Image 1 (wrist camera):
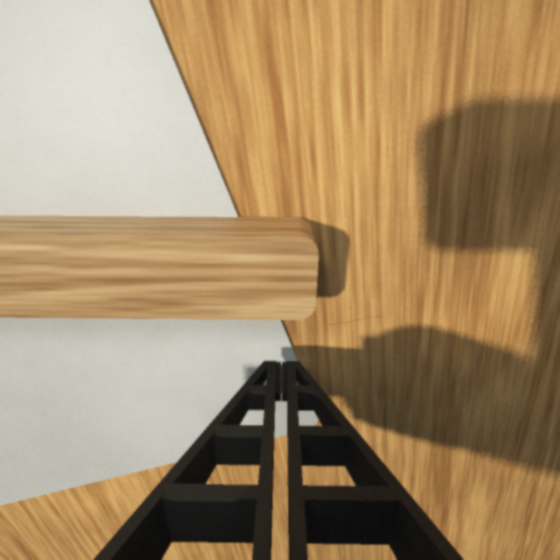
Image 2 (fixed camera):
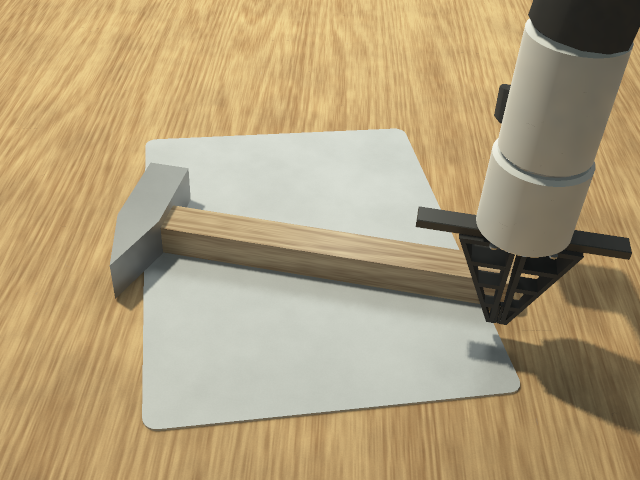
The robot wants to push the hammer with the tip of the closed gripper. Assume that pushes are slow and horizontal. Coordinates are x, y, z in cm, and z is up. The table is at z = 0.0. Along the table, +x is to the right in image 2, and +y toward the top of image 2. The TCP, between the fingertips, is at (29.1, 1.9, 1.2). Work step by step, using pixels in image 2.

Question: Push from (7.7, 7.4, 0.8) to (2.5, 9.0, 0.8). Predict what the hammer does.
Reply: Center of mass: (171, 222)
Path: (181, 258) to (112, 241)
Looking along the push, its line passes 2.7 cm left of the center of mass.
Pushing on the left turns it clockwise.
Answer: It slides, and turns clockwise by about 35° (seen from above).
